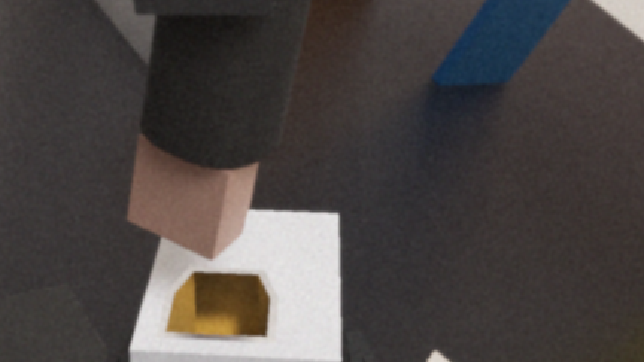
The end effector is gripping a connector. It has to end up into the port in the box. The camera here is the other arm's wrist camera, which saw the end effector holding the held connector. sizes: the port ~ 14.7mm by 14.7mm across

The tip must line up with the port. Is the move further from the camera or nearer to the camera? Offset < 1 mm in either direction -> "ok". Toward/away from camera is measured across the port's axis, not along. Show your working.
Tip at (195, 220), port at (221, 302)
Gap along the axis ≈ 13.1 mm
Pushed straight in, it lands at (197, 293)
Its miss has a component of 9.8 px further from the camera
Scale that way ≈ 4.16 px/mm
Offset = 9.8 / 4.16 = 2.4 mm
Answer: nearer

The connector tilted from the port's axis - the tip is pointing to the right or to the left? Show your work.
Tip at (195, 220)
30 mm back along its center line: (228, 31)
If it were straight, that would be at (189, 28)
The difference has a component of 39.5 px to the right
At about 7.55 px/mm, that's 39.5 / 7.55 = 5.2 mm
Its back end leans asin(5.2 / 30) = 10° that way, so its tip points to the left
Answer: left

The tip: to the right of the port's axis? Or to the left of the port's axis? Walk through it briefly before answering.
Tip at (195, 220), port at (221, 302)
Gap along the axis ≈ 13.1 mm
Pushed straight in, it lands at (197, 293)
Its miss has a component of 23.6 px to the left
Scale that way ≈ 6.63 px/mm
Offset = 23.6 / 6.63 = 3.6 mm
Answer: left

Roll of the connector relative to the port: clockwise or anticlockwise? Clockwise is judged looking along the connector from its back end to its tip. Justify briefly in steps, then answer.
Across its tip, its midline runs from (154, 201) to (237, 240)
Matched to the port, that would run from (147, 211) to (243, 229)
So it's rolled about 24° clockwise
Answer: clockwise

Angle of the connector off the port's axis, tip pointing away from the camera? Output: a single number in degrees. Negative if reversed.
0

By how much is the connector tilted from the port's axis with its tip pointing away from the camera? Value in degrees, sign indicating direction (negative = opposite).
0

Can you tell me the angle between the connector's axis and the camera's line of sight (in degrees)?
57 degrees

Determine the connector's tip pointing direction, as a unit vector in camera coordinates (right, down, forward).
[-0.17, 0.89, 0.41]

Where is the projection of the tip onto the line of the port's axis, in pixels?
(220, 228)
